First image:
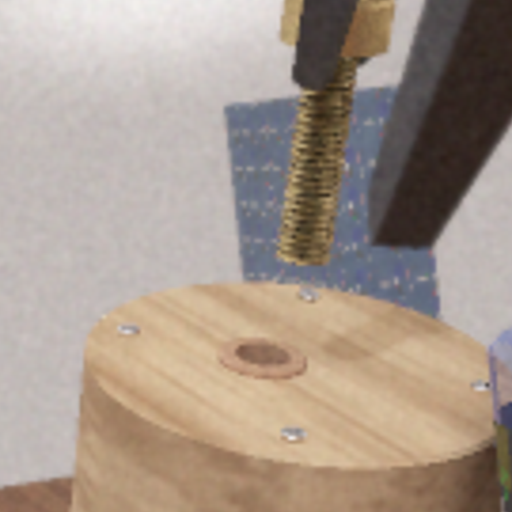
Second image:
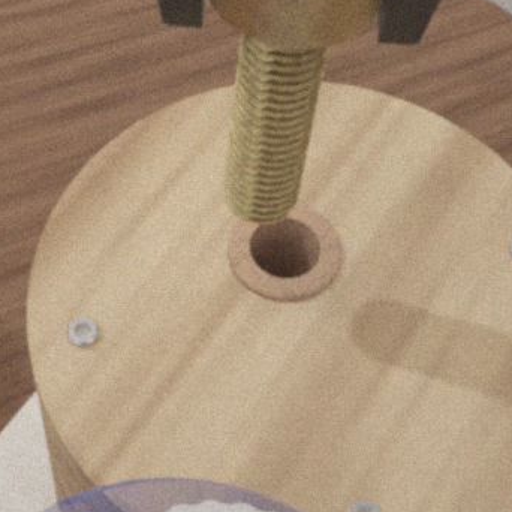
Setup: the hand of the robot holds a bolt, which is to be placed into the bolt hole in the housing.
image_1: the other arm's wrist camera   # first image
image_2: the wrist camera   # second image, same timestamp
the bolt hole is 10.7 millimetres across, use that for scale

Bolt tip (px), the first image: (303, 257)
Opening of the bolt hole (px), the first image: (263, 354)
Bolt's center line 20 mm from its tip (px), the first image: (318, 151)
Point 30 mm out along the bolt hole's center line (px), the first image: (281, 205)
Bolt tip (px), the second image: (260, 194)
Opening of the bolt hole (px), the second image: (285, 247)
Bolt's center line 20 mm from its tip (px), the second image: (275, 98)
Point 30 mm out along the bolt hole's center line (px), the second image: (302, 122)
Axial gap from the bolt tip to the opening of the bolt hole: 23 mm
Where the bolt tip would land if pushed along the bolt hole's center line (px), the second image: (250, 284)
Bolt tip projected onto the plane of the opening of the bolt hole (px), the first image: (288, 371)
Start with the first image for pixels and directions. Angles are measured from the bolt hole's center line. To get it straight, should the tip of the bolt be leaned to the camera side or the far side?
Lean it 2° to the far side.
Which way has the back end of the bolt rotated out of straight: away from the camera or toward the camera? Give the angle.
Away from the camera, 2°
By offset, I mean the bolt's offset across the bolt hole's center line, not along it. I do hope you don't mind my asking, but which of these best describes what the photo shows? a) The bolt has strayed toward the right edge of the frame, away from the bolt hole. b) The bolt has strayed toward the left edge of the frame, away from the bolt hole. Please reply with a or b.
a
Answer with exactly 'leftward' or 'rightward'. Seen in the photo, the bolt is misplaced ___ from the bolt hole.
rightward
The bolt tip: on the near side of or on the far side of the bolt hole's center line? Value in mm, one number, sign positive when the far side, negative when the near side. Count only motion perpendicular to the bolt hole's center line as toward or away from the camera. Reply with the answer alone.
-7
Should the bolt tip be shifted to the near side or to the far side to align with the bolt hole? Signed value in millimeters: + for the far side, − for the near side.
+7
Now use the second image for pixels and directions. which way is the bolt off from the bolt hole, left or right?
left
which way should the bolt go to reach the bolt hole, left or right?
right
